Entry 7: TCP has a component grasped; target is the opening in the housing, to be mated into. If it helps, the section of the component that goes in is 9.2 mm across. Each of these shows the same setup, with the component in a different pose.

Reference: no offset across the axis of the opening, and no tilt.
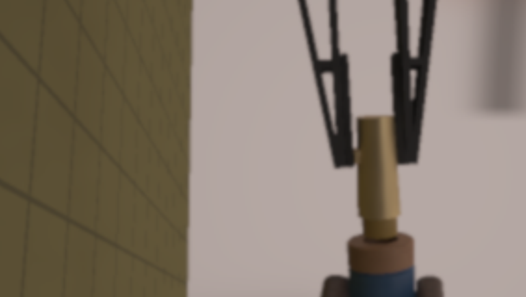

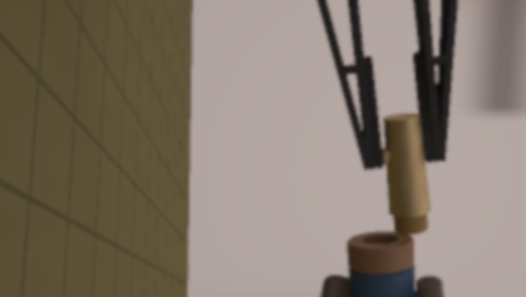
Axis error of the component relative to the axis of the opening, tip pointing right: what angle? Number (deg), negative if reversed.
3.0
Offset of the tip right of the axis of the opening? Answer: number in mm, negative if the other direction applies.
8
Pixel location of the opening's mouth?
[380, 239]
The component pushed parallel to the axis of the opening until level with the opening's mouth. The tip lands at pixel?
[411, 233]

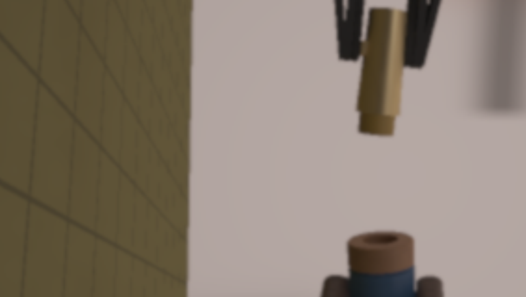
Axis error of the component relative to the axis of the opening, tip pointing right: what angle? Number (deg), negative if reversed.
-8.2
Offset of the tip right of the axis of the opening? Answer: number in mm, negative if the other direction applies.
0
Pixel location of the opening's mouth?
[380, 239]
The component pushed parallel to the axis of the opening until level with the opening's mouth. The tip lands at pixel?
[380, 239]

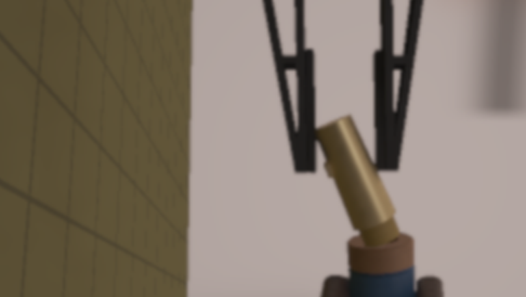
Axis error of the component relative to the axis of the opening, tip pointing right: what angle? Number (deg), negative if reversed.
20.3
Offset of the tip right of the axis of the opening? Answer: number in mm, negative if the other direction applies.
1
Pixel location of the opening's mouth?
[380, 239]
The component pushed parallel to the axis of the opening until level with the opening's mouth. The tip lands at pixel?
[383, 251]

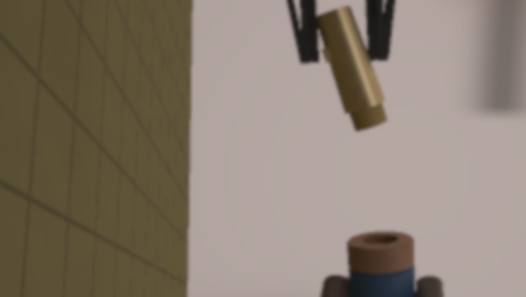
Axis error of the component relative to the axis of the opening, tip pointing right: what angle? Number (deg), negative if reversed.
16.4
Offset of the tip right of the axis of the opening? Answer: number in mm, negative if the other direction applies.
-1
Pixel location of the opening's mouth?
[380, 239]
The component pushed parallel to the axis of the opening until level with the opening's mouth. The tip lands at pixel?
[376, 232]

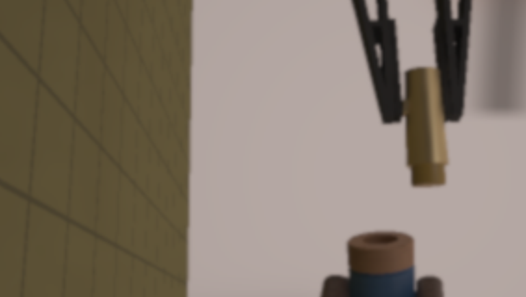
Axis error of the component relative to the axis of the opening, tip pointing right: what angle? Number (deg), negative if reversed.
1.4
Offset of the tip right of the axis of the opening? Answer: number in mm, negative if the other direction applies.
13
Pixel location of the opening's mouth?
[380, 239]
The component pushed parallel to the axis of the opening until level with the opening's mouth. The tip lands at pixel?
[430, 234]

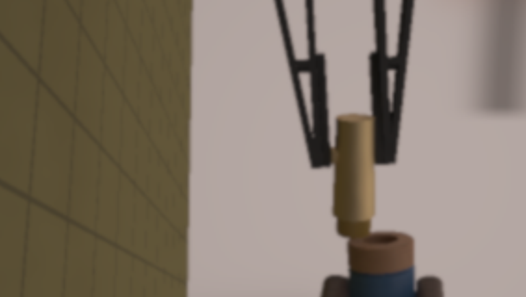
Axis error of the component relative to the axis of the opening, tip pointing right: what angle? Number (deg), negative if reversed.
-3.5
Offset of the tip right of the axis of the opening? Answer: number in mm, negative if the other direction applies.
-7
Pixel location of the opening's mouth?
[380, 239]
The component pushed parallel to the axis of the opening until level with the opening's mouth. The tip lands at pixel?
[353, 238]

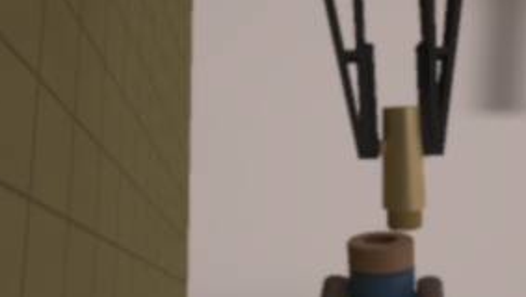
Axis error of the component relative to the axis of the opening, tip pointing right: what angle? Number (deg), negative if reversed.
0.0
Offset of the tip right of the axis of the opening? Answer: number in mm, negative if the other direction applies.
6
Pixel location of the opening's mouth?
[380, 239]
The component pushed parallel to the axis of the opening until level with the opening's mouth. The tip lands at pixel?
[405, 240]
